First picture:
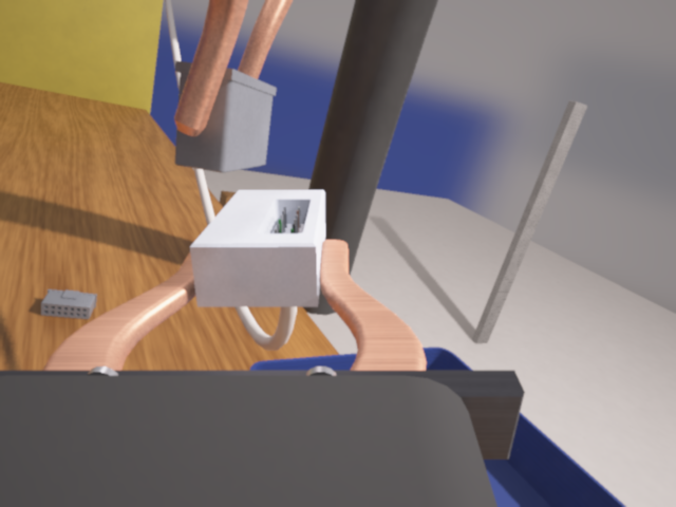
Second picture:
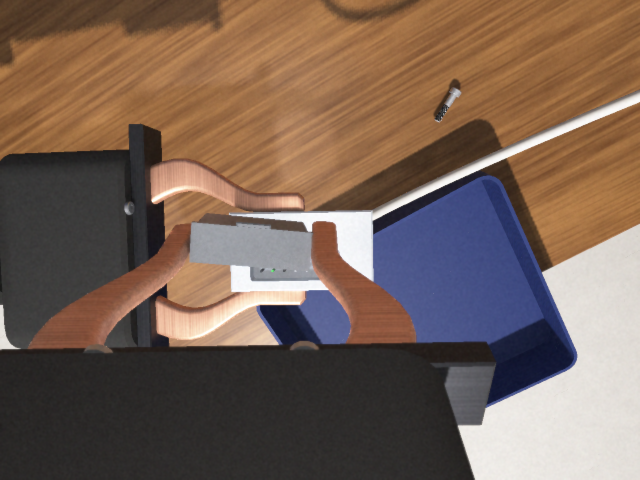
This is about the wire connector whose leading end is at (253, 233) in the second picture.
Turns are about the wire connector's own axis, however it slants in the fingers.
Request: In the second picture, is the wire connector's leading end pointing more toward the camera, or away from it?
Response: Away
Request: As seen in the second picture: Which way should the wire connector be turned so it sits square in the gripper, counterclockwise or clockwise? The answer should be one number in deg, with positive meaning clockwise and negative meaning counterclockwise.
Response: -7
